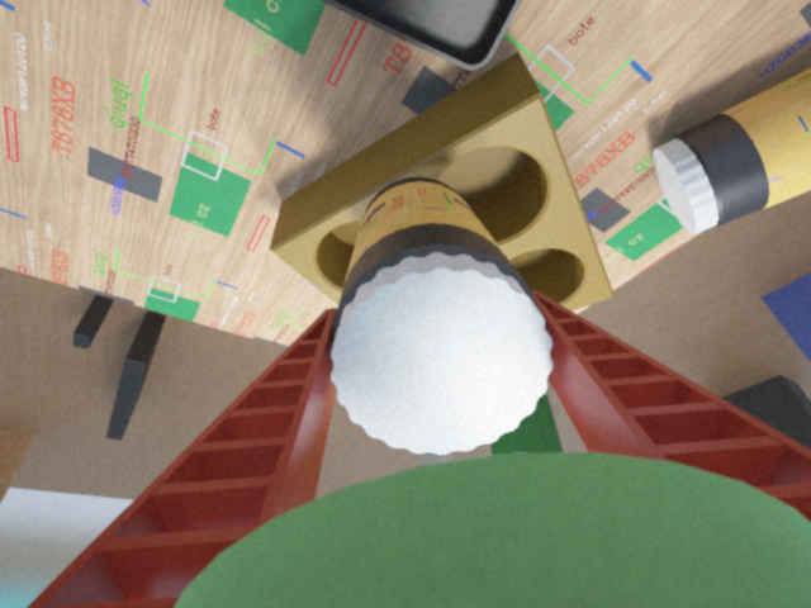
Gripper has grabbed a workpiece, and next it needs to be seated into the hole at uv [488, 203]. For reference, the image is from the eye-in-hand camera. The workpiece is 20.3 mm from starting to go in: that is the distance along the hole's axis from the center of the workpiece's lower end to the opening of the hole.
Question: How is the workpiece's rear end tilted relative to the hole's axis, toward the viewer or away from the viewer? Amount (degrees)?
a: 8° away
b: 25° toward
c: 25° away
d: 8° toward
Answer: b

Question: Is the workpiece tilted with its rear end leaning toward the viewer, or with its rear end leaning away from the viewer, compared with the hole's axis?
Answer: Toward

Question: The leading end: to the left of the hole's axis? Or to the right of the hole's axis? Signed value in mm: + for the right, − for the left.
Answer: -44.5

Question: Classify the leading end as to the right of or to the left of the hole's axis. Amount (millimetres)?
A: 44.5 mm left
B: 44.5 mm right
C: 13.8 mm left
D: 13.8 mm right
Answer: A

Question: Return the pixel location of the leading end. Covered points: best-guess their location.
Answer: (417, 234)

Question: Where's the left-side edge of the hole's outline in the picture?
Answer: (430, 214)

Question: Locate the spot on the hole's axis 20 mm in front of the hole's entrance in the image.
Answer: (494, 224)

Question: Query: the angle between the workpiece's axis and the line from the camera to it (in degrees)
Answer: 16

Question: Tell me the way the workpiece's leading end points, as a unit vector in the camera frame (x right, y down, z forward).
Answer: [-0.02, -0.43, 0.90]

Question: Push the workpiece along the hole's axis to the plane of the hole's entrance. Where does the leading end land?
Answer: (415, 212)

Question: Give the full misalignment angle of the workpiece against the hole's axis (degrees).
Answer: 25
